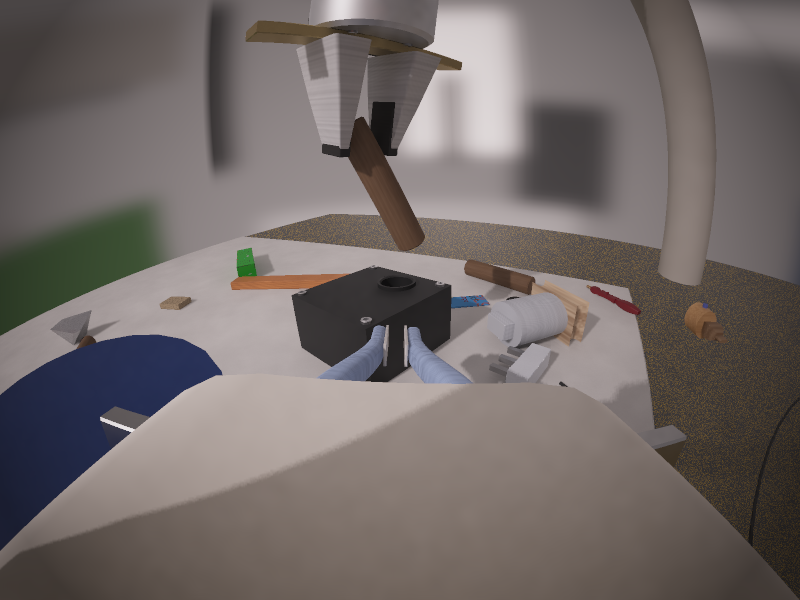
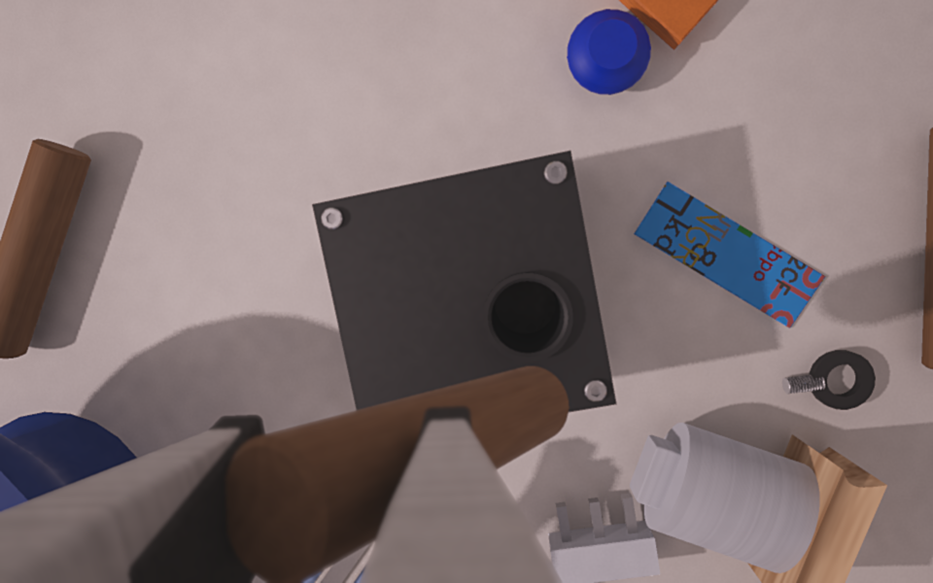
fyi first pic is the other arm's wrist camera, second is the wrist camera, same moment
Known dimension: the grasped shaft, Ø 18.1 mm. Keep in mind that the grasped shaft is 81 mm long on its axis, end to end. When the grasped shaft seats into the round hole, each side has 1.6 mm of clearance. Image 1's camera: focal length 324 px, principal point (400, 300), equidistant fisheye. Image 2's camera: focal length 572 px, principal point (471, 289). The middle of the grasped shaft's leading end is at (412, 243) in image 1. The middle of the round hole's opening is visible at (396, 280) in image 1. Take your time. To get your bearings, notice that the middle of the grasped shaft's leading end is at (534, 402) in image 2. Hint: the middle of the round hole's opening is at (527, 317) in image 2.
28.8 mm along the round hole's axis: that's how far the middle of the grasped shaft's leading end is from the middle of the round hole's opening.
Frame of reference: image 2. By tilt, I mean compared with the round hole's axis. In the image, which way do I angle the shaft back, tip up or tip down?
Tip up

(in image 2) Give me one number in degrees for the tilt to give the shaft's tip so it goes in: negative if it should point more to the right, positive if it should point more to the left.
+25.5°

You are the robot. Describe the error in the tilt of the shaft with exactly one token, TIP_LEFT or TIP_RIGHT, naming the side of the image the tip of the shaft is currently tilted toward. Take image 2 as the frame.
TIP_RIGHT

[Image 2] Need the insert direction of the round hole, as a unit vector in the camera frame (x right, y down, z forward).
[0.07, -0.09, 0.99]

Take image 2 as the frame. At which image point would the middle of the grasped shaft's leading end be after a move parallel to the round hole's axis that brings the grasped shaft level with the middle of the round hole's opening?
(531, 374)

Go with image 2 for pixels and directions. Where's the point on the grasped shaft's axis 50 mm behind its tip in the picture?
(416, 451)

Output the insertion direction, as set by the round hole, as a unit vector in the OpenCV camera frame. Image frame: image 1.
[0.04, 0.92, 0.40]

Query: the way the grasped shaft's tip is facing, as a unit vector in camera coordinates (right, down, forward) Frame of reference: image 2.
[0.49, 0.01, 0.87]

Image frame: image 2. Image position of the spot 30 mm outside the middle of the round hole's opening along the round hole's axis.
(531, 335)

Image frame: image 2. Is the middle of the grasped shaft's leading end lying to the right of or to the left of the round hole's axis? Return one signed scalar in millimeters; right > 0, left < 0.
1.1

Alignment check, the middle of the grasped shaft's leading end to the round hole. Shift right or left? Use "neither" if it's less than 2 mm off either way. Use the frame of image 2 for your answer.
neither

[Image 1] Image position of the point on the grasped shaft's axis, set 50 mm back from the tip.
(374, 171)

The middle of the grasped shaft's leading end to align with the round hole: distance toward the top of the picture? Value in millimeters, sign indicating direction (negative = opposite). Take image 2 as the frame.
16.9

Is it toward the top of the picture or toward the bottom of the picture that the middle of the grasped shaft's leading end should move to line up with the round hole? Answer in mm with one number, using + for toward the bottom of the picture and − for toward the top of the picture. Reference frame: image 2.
-16.9

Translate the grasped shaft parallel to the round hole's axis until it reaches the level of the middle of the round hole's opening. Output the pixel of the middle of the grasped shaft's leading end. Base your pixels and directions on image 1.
(413, 287)
